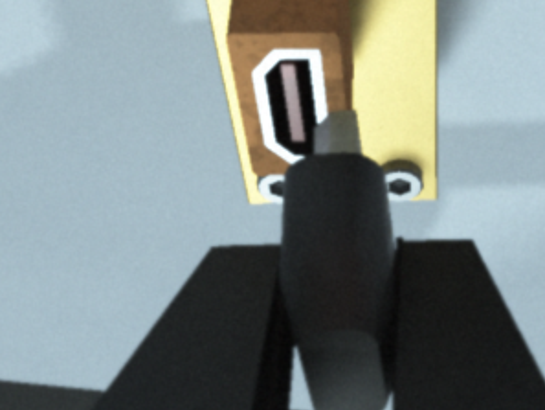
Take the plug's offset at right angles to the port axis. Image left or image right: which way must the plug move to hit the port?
Image left
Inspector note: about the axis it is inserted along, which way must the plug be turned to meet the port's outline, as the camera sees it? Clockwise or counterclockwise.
clockwise
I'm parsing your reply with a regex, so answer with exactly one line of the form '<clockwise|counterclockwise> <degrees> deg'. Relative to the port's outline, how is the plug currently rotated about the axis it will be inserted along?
counterclockwise 2.7 deg
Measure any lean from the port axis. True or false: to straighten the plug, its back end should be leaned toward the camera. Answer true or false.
false
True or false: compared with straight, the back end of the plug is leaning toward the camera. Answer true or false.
true
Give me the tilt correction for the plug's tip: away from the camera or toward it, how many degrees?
Toward the camera, 1.6°
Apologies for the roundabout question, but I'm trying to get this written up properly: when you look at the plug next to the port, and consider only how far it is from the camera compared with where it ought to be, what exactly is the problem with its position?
It's too close to the camera
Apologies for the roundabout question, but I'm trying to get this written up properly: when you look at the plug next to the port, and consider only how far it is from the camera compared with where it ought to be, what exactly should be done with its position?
Move it farther from the camera
